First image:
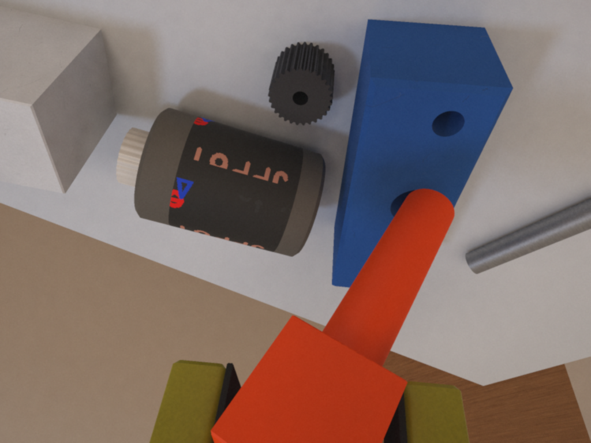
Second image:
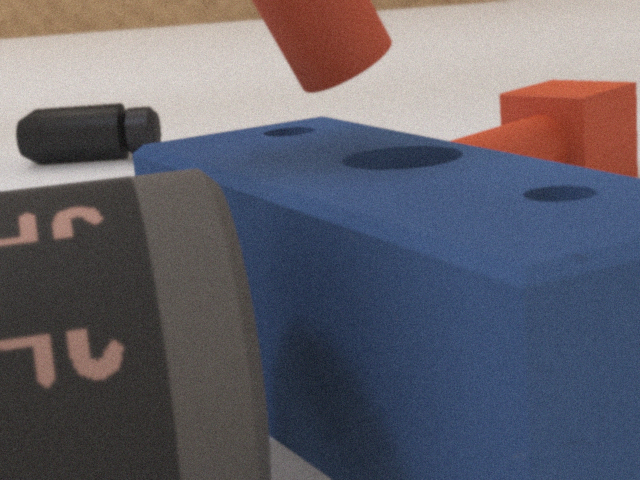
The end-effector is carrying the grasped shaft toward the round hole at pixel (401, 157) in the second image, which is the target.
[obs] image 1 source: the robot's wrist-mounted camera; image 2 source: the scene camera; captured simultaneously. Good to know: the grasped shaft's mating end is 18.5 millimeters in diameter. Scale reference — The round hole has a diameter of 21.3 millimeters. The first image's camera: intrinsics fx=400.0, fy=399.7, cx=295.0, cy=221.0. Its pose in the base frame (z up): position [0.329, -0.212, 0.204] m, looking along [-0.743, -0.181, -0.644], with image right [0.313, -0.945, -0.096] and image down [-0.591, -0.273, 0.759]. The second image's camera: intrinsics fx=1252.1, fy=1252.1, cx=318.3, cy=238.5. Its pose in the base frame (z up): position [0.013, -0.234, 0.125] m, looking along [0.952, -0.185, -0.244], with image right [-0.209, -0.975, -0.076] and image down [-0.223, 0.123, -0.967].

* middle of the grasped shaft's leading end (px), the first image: (428, 209)
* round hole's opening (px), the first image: (415, 207)
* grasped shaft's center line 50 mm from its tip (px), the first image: (373, 308)
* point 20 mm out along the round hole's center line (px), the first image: (420, 244)
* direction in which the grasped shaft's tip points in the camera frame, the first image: [0.53, -0.61, 0.59]
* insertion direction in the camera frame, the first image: [0.10, -0.76, 0.64]
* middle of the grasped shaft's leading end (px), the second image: (347, 64)
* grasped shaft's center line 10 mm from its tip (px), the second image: (321, 17)
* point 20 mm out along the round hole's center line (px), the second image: (394, 42)
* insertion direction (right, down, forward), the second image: [0.08, 0.97, 0.24]
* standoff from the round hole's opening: 15.4 mm
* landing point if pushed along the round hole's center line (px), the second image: (352, 147)
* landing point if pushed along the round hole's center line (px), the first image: (424, 180)

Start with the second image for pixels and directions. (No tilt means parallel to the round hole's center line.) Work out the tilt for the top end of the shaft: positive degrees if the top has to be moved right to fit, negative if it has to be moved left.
+24°

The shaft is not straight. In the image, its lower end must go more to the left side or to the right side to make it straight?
left

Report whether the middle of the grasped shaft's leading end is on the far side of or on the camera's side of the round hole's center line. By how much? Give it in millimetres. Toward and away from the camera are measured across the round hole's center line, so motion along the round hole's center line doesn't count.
far side, 13.2 mm

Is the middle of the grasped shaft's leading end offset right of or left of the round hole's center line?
left

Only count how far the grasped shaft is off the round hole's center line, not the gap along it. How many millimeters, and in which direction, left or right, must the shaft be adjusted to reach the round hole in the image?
8.7 mm, right

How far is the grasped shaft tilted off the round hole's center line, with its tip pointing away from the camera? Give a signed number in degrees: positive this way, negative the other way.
12

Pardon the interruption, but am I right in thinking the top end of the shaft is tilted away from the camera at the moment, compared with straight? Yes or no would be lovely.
No

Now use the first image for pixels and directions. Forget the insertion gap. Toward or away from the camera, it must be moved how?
Away from the camera

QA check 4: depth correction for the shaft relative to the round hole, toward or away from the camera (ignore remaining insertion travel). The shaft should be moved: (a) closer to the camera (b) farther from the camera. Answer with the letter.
b
